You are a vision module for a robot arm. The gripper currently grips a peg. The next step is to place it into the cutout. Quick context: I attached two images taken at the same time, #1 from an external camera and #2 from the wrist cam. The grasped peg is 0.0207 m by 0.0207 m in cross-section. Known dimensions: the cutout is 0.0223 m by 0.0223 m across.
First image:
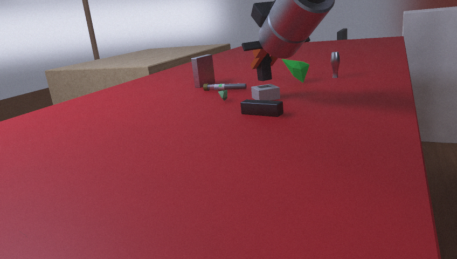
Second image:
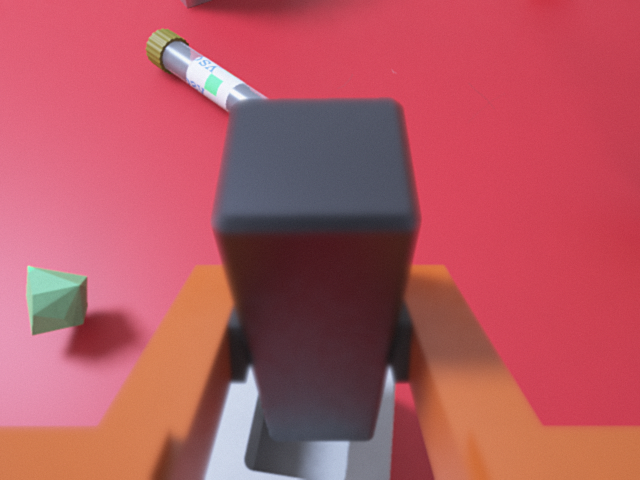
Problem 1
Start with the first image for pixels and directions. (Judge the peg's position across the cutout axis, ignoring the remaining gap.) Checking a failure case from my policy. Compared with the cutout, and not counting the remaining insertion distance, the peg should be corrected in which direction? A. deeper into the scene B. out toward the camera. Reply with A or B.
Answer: B
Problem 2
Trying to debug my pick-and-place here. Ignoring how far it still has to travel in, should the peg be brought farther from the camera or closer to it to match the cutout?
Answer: Closer
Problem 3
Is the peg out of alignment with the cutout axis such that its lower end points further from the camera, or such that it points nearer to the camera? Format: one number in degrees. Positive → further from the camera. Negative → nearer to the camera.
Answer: -3
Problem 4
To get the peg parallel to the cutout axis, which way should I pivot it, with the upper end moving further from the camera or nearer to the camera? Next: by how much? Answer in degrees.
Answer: 3° nearer
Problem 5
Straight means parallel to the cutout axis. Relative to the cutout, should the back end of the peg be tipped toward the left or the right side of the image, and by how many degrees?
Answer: Toward the right side, 2 degrees
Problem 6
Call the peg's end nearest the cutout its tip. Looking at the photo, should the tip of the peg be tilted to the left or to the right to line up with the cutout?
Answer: To the left.
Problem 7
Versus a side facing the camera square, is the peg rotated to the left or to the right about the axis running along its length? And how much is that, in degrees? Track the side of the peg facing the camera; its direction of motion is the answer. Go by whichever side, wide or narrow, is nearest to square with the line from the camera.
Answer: Hard to tell from this view: somewhere between 6° right and 49° right. A closer look or another angle would help.
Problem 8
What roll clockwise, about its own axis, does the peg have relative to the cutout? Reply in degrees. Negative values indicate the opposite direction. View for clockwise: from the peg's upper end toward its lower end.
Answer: -8
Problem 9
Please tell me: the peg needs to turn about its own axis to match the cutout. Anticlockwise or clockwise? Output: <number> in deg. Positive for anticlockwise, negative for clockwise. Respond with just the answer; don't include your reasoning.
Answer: -8
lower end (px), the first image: (264, 80)
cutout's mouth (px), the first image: (264, 86)
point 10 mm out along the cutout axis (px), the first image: (263, 81)
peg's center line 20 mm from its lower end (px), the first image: (263, 69)
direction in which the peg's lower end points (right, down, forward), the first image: [0.13, 0.96, 0.25]
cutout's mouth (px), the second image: (301, 424)
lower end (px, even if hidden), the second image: (321, 392)
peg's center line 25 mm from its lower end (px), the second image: (320, 335)
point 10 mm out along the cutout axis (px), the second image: (300, 410)
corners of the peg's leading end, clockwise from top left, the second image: (280, 352), (363, 352), (368, 436), (275, 437)
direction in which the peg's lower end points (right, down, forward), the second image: [0.01, 0.62, 0.78]
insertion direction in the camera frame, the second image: [0.00, 0.57, 0.82]
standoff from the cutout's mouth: 11 mm
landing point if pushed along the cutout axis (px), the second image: (321, 408)
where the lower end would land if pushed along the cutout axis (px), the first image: (265, 85)
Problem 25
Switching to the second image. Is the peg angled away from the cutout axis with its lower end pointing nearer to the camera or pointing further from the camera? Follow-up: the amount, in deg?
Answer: 4° nearer
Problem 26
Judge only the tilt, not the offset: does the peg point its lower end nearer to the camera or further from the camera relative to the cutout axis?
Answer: nearer
